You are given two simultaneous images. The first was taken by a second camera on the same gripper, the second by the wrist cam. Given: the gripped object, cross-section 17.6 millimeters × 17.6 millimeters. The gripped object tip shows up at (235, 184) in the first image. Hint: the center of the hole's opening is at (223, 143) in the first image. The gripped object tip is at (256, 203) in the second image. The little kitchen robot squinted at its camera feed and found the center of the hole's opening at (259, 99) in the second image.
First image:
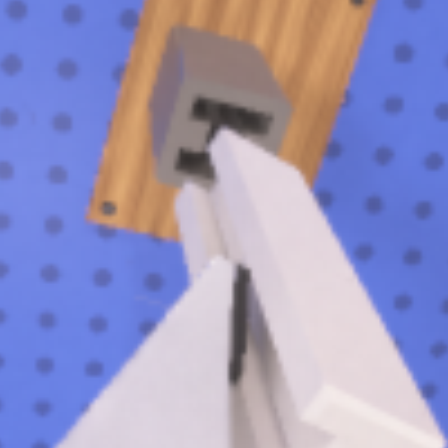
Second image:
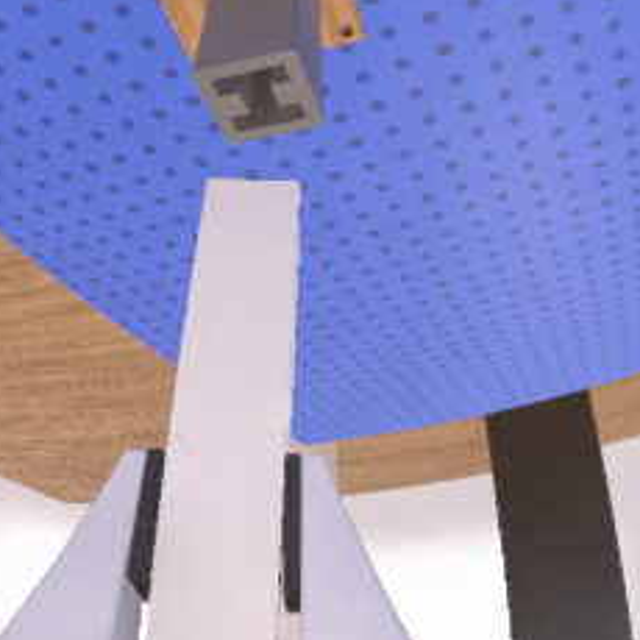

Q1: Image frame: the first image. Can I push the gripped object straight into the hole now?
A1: No. Roll the gripped object 16° anticlockwise, as seen from its tail end. Shift the gripped object 1.1 mm further from the camera. Then push it straight in.
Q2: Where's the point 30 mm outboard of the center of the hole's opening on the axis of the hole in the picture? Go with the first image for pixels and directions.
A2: (237, 188)
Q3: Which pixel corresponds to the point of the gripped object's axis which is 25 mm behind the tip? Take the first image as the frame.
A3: (254, 233)
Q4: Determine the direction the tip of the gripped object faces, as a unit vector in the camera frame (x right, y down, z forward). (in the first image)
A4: [-0.17, -0.47, 0.87]
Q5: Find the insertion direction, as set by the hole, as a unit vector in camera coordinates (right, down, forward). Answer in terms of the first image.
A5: [-0.14, -0.46, 0.88]
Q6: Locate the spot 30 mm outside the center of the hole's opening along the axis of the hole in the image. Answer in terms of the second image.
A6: (251, 201)
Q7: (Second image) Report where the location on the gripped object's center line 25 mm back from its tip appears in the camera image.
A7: (245, 311)
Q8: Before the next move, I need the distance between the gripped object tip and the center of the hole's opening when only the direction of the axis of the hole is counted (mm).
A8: 30.0
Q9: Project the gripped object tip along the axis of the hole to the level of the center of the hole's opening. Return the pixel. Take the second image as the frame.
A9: (263, 101)
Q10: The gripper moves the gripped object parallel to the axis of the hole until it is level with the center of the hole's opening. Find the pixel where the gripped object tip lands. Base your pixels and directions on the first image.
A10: (221, 138)
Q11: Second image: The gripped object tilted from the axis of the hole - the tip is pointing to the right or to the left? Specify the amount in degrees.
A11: 2° right
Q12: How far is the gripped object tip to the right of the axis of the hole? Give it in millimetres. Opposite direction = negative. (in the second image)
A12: +0.9
